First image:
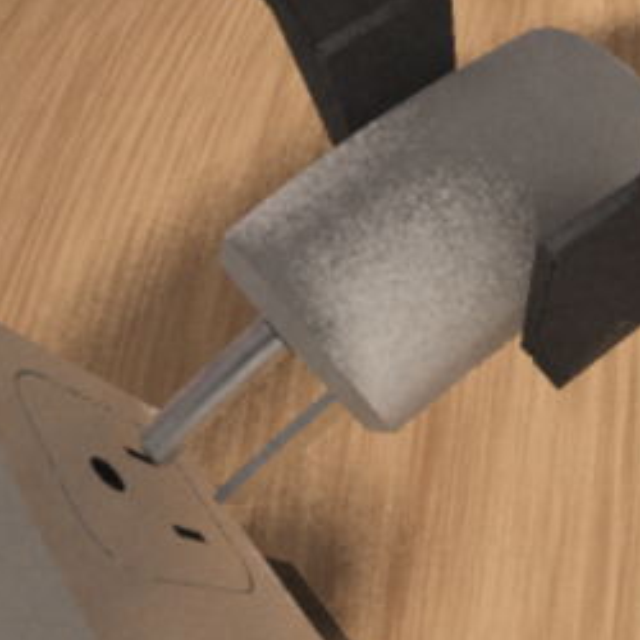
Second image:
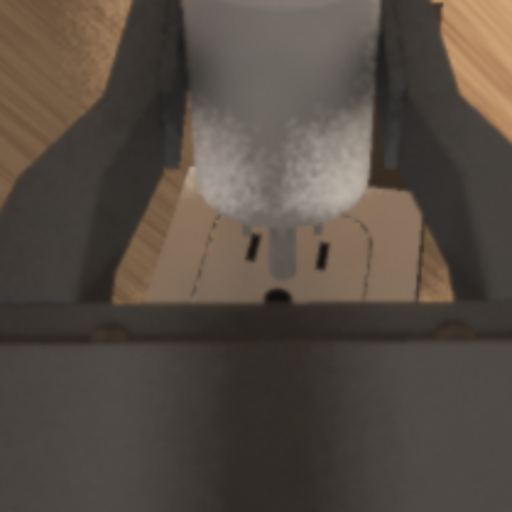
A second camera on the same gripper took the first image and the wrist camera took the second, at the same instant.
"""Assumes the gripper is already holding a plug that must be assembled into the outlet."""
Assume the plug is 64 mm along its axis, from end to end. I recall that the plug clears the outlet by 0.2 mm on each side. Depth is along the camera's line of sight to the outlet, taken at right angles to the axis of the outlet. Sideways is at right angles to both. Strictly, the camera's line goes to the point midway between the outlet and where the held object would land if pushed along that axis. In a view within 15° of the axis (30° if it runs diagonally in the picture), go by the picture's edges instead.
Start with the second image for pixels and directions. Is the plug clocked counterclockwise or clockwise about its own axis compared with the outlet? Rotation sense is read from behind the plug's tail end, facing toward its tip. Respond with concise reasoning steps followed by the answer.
Across its tip, its midline runs from (242, 245) to (322, 245)
Matched to the outlet, that would run from (243, 240) to (322, 250)
So it's rolled about 10° counterclockwise
=> counterclockwise
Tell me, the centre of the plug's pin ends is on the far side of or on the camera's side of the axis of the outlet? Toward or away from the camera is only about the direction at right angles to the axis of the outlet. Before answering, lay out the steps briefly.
The second image: tip at (282, 245), outlet at (283, 273)
The first image: tip at (176, 458), outlet at (139, 485)
Let g be the gap along the axis, d the offset away from the second image's camera, and s the offset to the right in the second image
s ≈ -0.1 mm
In the second image it looks 4.8 mm out along the axis: 0.65 g + 0.76 d = 4.8
In the first image it looks 5.1 mm out along the axis: 0.95 g + 0.29 d - 0.14 s = 5.1
Solving: g = 4.6 mm, d = 2.4 mm
=> far side
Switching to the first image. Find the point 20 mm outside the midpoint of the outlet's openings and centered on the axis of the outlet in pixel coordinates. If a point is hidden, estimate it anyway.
(270, 360)
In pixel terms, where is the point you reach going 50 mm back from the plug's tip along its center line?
(518, 180)
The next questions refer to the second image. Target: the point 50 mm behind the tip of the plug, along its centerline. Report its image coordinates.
(281, 16)
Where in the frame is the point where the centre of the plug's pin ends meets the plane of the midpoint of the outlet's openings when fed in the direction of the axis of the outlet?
(282, 263)
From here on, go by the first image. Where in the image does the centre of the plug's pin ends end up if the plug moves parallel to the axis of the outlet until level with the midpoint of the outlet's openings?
(149, 486)
